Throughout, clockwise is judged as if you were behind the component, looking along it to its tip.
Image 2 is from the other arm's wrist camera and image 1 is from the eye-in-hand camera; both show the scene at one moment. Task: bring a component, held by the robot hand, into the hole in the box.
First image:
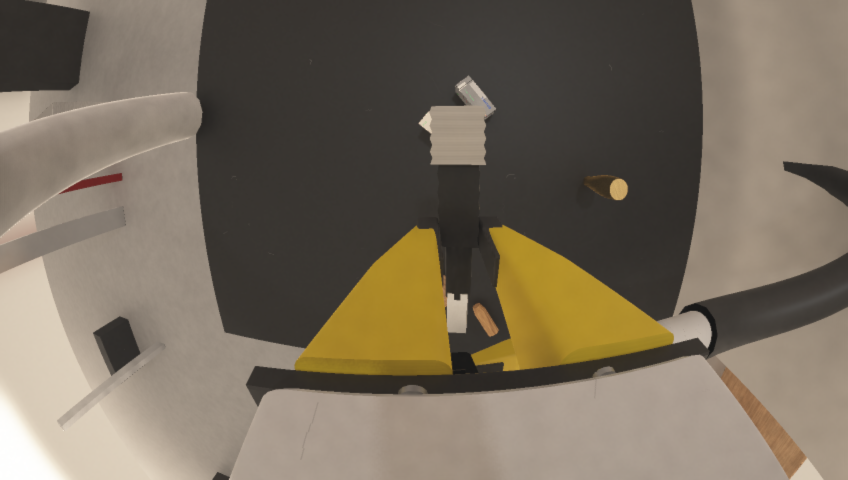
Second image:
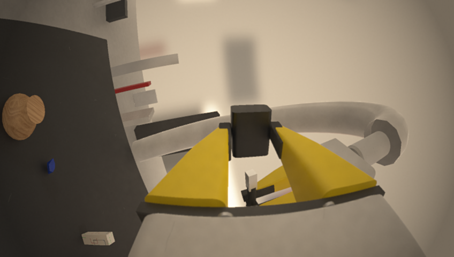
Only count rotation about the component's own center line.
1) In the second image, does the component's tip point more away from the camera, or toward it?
Toward

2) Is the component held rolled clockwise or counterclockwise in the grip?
Clockwise

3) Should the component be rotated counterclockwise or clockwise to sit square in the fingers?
Counterclockwise
